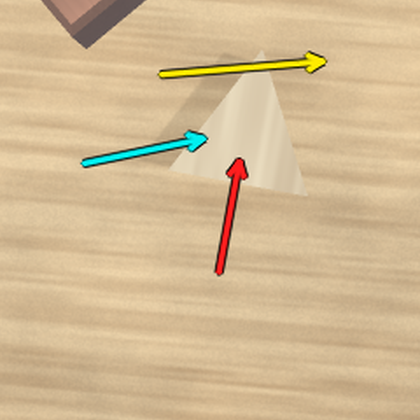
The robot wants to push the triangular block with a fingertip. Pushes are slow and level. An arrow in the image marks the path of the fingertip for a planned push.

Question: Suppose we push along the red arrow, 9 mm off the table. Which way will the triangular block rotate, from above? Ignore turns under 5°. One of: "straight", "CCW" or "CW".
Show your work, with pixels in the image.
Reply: The push goes from (219, 272) to (239, 161).
In the image, it goes mostly up.
The center of mass is at (243, 139).
The push's line passes through the center of mass.
Pushing up, through the center of mass, slides it with almost no turn.
Answer: straight
